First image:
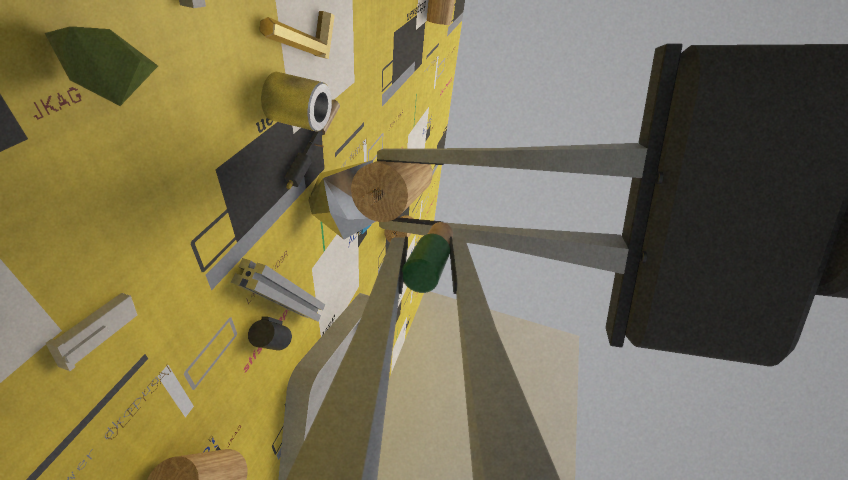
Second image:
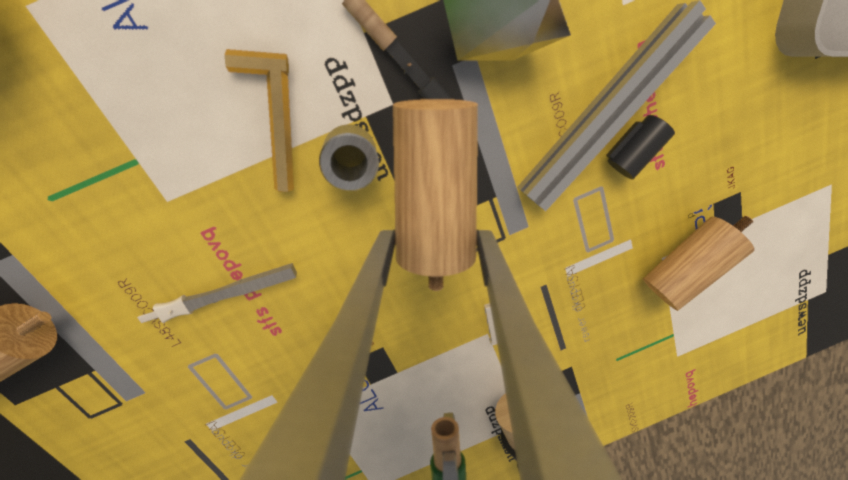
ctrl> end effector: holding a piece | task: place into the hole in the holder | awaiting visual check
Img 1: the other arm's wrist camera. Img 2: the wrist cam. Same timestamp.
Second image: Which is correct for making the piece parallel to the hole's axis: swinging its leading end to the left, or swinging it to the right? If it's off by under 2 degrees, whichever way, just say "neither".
right
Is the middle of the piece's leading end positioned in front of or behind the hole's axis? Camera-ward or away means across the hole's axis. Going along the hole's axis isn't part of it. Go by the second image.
behind
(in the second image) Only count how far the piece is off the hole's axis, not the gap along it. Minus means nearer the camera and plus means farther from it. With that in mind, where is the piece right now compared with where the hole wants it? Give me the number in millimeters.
+40.2 mm
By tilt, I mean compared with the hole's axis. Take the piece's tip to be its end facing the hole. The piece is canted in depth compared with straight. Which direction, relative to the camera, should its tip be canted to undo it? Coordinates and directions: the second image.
Toward the camera
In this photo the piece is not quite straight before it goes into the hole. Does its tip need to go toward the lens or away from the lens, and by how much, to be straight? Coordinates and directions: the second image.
Toward the lens, 2.4°
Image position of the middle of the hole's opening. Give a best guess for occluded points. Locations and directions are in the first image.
(441, 232)
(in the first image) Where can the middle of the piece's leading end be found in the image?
(368, 199)
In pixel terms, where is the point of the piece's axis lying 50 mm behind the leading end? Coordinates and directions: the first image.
(402, 178)
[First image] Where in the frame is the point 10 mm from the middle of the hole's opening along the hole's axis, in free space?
(446, 223)
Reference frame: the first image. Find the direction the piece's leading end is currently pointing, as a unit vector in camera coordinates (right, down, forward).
[-0.25, 0.32, -0.92]
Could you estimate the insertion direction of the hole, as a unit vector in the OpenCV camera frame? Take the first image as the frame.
[-0.21, 0.38, -0.90]
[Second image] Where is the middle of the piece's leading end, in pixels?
(436, 287)
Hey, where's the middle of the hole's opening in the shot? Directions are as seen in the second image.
(444, 427)
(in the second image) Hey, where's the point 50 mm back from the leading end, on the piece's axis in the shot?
(435, 158)
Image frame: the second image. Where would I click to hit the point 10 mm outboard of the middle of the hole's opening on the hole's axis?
(442, 403)
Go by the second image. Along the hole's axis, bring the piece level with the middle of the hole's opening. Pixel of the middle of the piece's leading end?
(441, 349)
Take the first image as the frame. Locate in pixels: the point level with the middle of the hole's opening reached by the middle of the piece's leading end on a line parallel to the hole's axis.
(343, 222)
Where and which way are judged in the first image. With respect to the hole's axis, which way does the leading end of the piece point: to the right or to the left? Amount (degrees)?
left, 2.2 degrees
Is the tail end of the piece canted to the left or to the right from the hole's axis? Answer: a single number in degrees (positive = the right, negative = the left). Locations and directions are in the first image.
+2.2
